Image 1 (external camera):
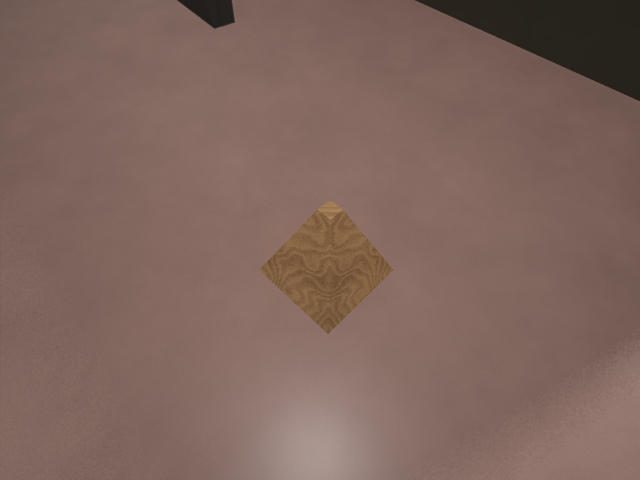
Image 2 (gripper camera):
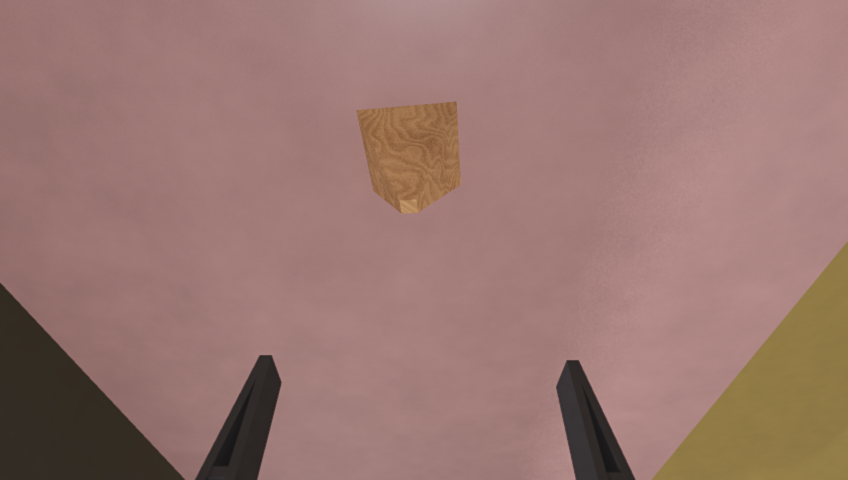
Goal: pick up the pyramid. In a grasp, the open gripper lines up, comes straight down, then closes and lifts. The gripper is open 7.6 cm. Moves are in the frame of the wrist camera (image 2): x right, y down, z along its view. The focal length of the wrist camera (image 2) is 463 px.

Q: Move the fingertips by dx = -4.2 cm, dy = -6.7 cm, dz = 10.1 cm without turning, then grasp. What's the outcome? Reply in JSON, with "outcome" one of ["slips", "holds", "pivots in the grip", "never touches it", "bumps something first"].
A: {"outcome": "bumps something first"}

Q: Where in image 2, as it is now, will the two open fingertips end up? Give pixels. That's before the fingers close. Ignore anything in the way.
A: (256, 173) and (413, 176)

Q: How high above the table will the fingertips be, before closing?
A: 2.4 cm
